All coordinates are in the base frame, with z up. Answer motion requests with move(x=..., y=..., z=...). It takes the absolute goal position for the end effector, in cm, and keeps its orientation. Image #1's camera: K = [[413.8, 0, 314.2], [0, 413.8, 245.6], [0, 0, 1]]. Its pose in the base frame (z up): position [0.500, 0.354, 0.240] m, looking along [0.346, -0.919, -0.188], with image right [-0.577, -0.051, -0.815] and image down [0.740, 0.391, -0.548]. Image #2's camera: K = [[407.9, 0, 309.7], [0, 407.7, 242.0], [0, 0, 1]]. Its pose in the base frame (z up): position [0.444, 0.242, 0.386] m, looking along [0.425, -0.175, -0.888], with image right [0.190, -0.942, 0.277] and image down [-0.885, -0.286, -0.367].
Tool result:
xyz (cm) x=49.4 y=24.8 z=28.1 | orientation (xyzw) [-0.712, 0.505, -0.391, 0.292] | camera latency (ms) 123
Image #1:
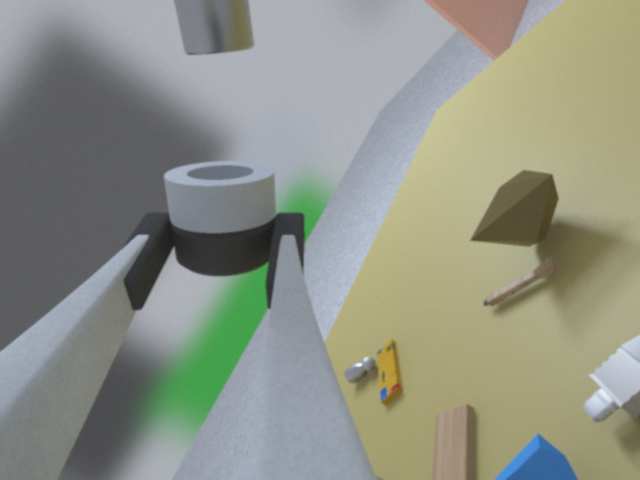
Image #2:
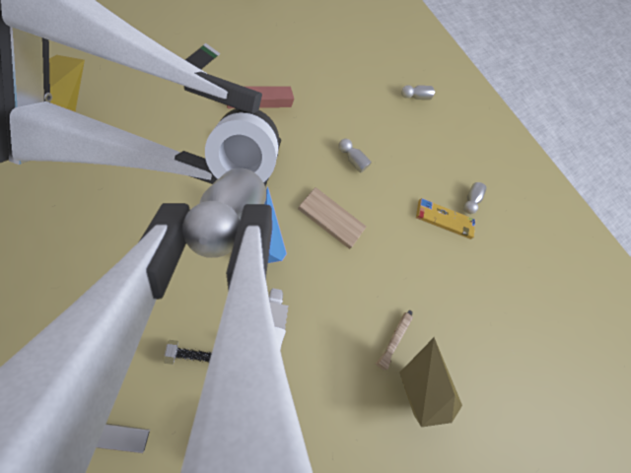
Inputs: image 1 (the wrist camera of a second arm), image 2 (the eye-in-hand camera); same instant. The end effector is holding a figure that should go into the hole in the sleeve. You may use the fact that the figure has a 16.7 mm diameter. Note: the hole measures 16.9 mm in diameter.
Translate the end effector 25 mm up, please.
move(x=49.4, y=24.8, z=30.6)
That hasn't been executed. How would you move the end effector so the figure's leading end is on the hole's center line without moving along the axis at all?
move(x=49.5, y=25.3, z=28.2)
